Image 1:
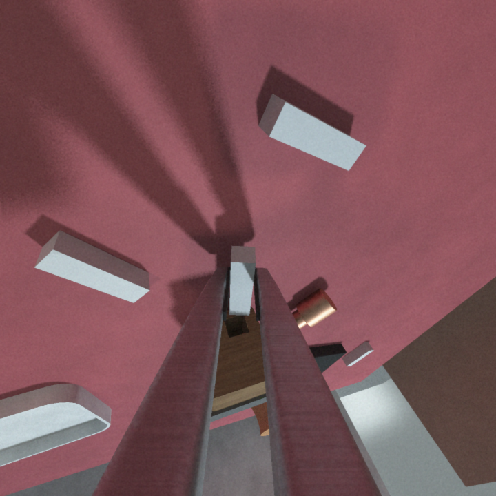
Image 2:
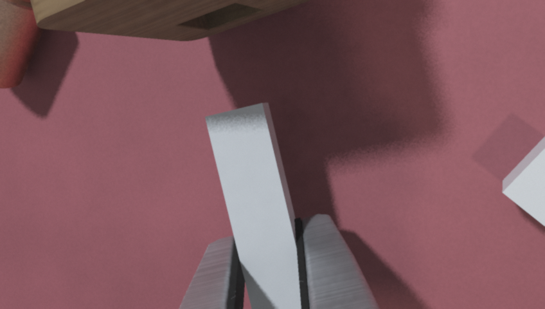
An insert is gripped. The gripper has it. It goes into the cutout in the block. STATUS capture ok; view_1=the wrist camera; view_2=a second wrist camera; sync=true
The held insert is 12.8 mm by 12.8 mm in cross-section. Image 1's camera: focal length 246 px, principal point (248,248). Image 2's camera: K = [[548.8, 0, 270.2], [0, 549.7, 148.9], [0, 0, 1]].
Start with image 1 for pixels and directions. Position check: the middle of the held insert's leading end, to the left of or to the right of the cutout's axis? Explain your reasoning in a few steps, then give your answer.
Tip at (239,306), cutout at (236,325)
Gap along the axis ≈ 20.3 mm
Pushed straight in, it lands at (239,322)
Its miss has a component of 2.7 px to the right
Scale that way ≈ 1.4 px/mm
Offset = 2.7 / 1.4 = 1.9 mm
Answer: right
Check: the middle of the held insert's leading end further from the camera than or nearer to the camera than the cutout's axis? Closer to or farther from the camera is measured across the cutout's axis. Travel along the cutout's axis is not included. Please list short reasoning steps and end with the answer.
Image 1: tip at (239,306), cutout at (236,325)
Image 2: tip at (237,109), cutout at (221,17)
Let g be the gap along the axis, d the offset away from image 1's camera, and s the offset to the right in image 1
s ≈ 1.9 mm
In image 1 it looks 11.9 mm out along the axis: 0.48 g + 0.88 d - 0.01 s = 11.9
In image 2 it looks 20.4 mm out along the axis: 0.98 g + 0.21 d + 0.03 s = 20.4
Solving: g = 20.2 mm, d = 2.5 mm
Answer: further
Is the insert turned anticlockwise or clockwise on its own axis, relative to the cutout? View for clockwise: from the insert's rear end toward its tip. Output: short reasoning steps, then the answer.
Across its tip, its midline runs from (229,306) to (249,306)
Matched to the cutout, that would run from (230,308) to (248,304)
So it's rolled about 18° clockwise
Answer: clockwise
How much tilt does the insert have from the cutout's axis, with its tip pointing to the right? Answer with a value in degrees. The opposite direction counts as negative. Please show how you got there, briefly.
Tip at (239,306)
30 mm back along its center line: (241,276)
If it were straight, that would be at (240,277)
The difference has a component of 1.2 px to the right
At about 1.72 px/mm, that's 1.2 / 1.72 = 0.7 mm
Its rear end leans asin(0.7 / 30) = 1° that way, so its tip points to the left
Answer: -1
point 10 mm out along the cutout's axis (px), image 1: (236,318)
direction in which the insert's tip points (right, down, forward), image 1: [-0.06, 0.74, 0.67]
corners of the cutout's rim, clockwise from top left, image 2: (176,25), (234,3), (263,10), (209,30)
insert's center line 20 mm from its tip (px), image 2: (258,194)
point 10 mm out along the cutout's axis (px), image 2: (232,61)
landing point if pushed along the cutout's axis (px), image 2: (215,21)
